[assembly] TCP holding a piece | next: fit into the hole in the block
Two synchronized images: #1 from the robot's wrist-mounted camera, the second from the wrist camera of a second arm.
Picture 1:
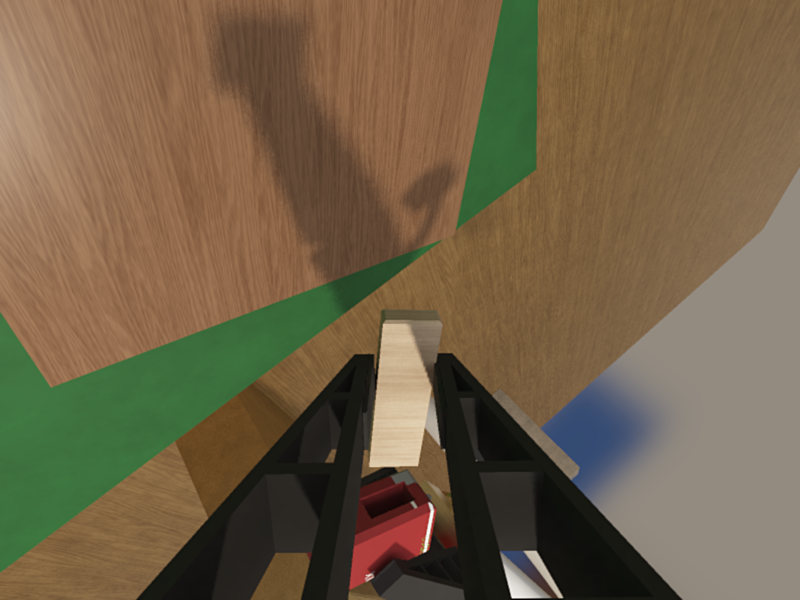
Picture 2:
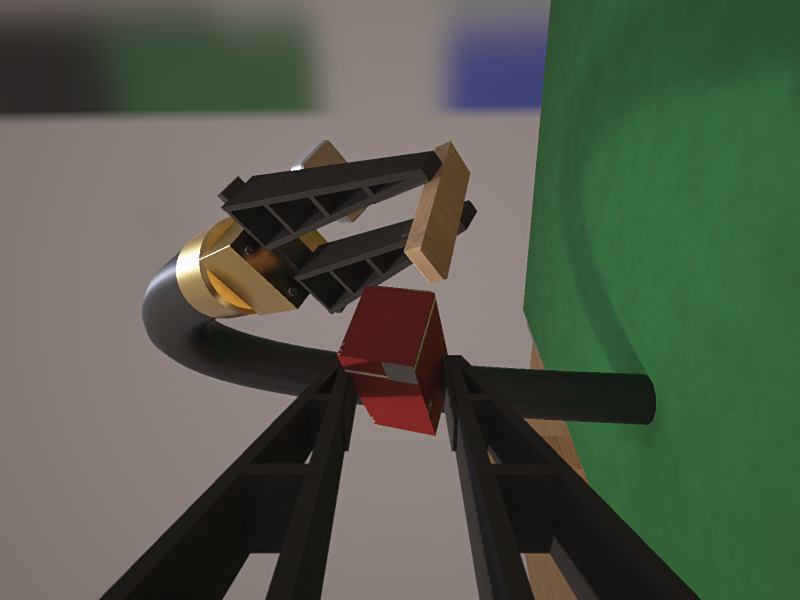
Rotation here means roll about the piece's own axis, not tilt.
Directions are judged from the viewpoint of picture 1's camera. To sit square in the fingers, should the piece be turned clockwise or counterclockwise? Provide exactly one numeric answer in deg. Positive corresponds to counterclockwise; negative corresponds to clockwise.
-6.3

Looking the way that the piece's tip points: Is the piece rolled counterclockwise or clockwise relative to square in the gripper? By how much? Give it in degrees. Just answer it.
Counterclockwise, 6.3 deg

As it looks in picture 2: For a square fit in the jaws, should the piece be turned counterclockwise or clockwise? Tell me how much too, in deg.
Counterclockwise, 6.3 deg

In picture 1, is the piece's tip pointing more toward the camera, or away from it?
Away
